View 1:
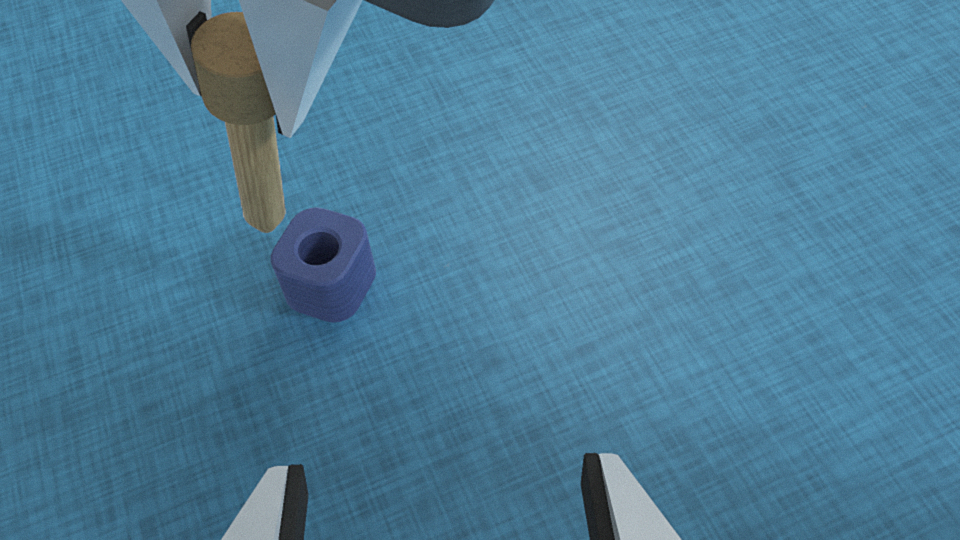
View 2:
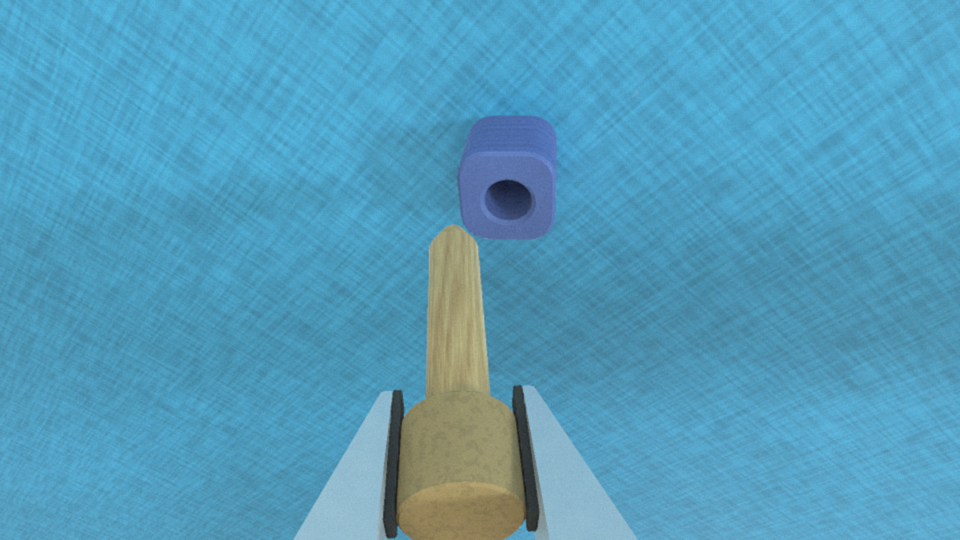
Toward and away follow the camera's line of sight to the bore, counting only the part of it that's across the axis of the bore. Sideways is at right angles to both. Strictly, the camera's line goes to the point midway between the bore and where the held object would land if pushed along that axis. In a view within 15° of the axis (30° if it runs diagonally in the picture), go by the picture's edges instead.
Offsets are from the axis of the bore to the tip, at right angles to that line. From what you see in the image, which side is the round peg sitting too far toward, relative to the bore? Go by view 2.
The left

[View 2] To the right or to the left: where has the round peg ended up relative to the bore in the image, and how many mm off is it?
To the left, 14 mm

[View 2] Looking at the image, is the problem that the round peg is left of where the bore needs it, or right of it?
It's left of it.

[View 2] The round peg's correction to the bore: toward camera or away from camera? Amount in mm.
Toward camera, 7 mm.

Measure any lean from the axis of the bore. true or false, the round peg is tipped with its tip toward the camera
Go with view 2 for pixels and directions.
false

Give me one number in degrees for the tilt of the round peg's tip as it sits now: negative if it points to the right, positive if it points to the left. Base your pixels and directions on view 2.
+9.5°
